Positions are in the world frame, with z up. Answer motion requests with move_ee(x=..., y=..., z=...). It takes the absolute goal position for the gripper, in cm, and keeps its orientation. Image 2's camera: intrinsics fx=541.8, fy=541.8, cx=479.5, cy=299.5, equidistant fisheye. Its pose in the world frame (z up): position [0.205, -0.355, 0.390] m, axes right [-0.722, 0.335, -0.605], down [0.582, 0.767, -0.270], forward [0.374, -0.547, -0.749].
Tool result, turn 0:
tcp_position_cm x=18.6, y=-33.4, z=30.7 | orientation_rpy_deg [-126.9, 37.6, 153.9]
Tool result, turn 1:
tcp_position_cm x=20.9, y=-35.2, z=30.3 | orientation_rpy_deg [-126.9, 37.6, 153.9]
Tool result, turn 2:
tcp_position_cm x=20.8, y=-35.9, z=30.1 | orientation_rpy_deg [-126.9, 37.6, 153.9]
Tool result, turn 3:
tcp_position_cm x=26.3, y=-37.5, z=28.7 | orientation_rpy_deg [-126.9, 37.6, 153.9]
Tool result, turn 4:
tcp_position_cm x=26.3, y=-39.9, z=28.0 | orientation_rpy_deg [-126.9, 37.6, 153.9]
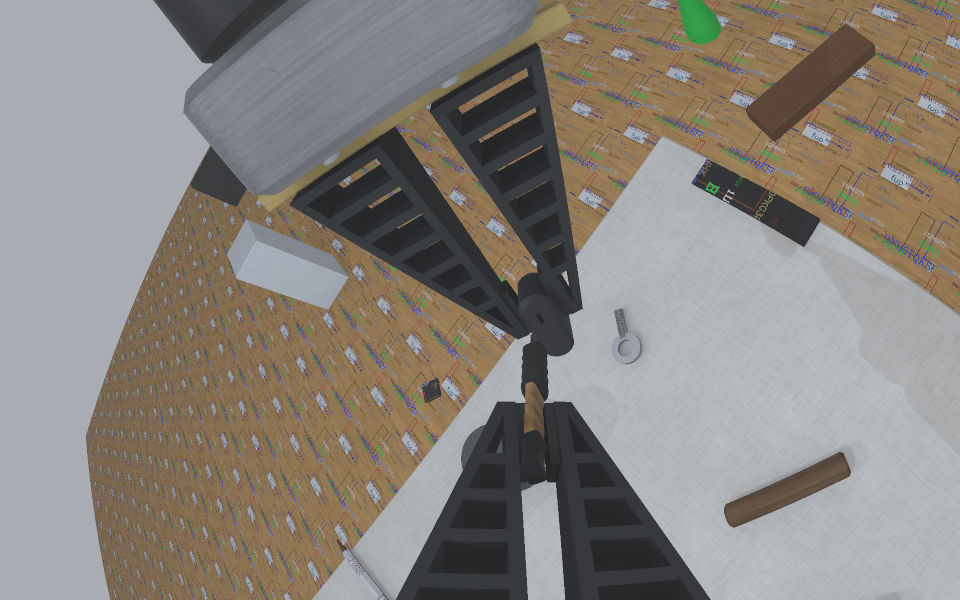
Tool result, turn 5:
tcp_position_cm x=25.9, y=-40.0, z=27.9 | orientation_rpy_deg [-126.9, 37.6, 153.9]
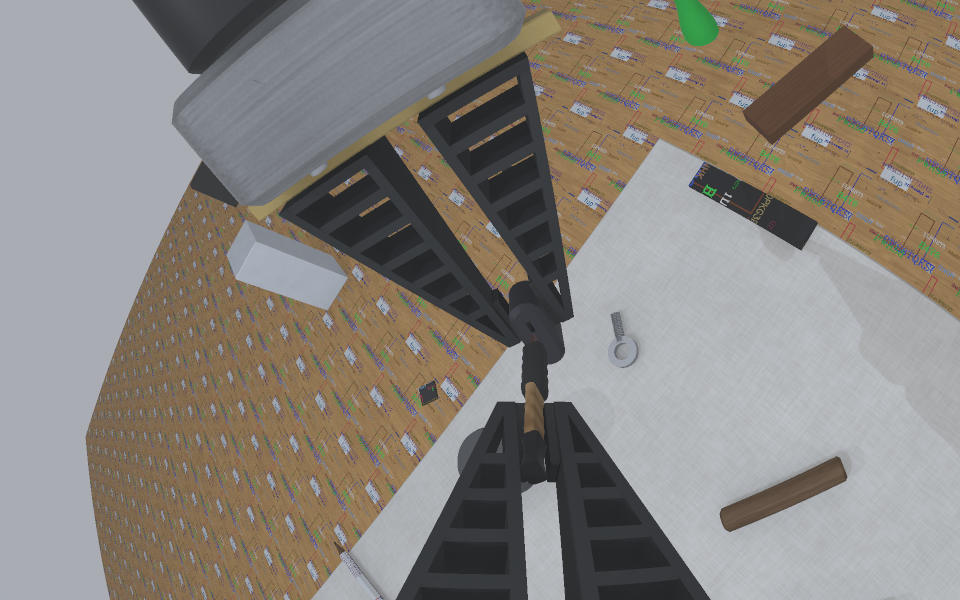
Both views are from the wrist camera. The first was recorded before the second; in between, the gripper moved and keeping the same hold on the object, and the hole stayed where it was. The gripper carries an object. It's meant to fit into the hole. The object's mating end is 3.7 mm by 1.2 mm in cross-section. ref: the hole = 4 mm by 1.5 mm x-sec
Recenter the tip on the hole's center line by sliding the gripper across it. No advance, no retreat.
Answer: move_ee(x=26.0, y=-40.0, z=27.9)
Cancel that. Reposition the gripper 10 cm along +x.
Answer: move_ee(x=35.9, y=-40.0, z=27.9)
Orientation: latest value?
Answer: [-126.9, 37.6, 153.9]
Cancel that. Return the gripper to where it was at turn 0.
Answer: move_ee(x=18.6, y=-33.4, z=30.7)
